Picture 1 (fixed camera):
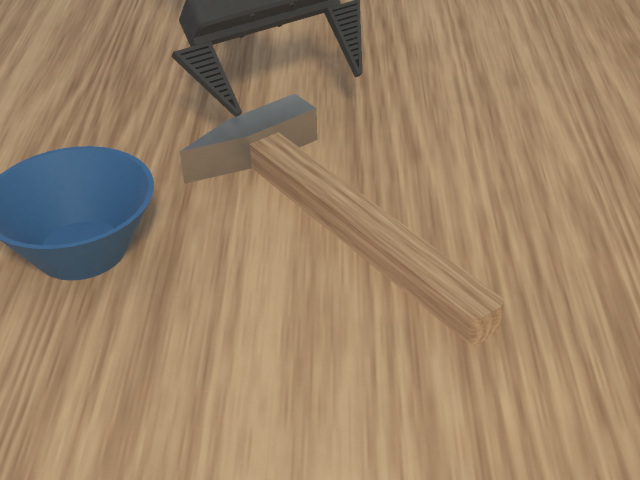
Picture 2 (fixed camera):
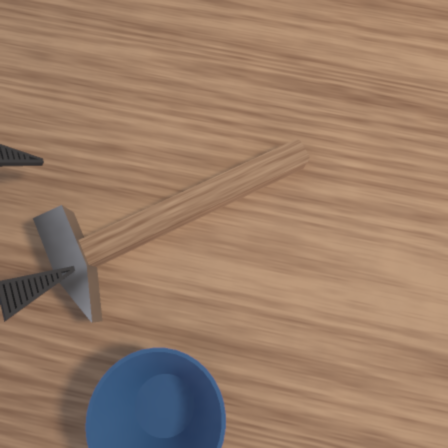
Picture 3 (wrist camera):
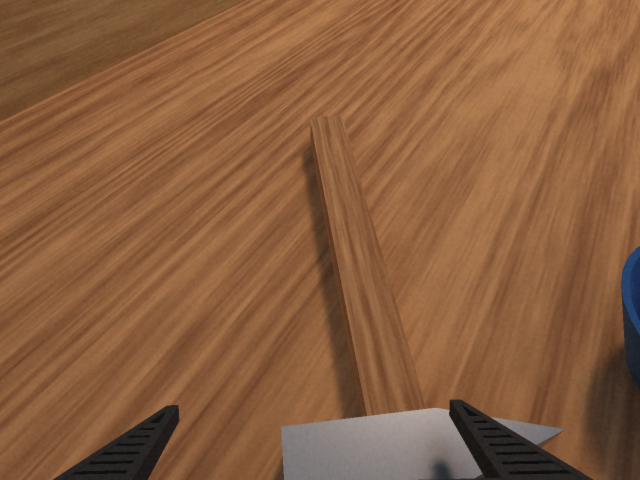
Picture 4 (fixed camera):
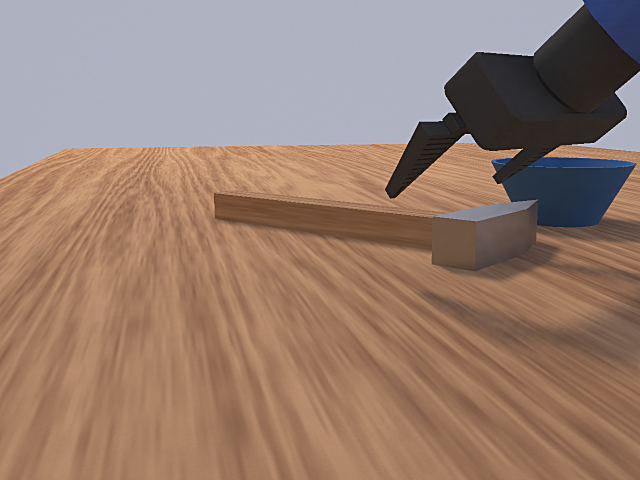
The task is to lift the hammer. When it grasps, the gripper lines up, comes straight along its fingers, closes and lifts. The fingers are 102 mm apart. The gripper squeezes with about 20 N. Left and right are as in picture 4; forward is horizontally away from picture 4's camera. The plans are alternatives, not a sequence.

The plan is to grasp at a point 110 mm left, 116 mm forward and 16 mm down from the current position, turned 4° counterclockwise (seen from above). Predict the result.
The fingers miss it, and close on air.

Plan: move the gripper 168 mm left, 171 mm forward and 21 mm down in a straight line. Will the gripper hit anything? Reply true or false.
false

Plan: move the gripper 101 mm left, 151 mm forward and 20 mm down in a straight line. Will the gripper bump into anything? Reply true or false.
false
